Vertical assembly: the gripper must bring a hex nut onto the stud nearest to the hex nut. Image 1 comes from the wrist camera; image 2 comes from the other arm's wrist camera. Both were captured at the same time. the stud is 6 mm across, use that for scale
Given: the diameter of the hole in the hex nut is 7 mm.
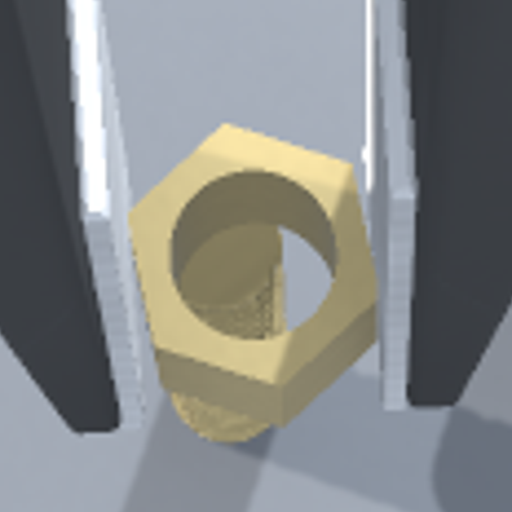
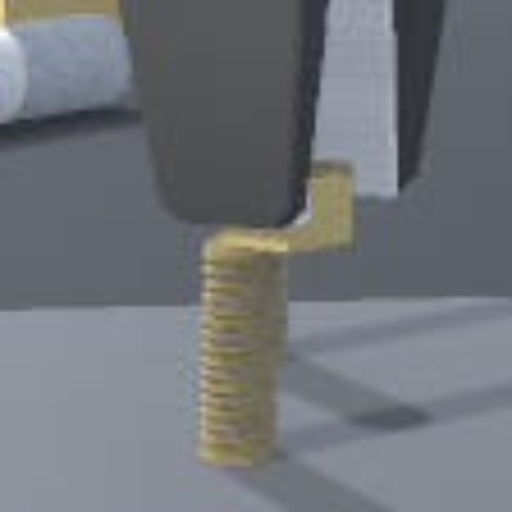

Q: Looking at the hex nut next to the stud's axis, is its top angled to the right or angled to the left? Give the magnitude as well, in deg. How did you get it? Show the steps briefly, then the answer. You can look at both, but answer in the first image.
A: Leading end at (256, 304)
10 mm back along its center line: (249, 203)
If it were straight, that would be at (248, 199)
The difference has a component of 0.9 px to the right
At about 25.21 px/mm, that's 0.9 / 25.21 = 0.0 mm
Its top leans asin(0.0 / 10) = 0° that way
So: 0°

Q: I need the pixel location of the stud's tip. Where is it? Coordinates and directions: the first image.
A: (213, 243)

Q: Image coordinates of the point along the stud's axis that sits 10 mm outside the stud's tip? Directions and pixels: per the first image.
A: (201, 132)

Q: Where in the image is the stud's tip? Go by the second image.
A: (242, 241)

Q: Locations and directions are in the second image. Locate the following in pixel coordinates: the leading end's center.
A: (286, 238)

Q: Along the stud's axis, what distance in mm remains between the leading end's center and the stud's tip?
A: 0.2 mm

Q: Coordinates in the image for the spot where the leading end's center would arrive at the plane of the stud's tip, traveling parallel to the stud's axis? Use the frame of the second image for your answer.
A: (286, 241)

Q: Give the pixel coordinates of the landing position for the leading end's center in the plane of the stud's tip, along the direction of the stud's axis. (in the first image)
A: (256, 306)
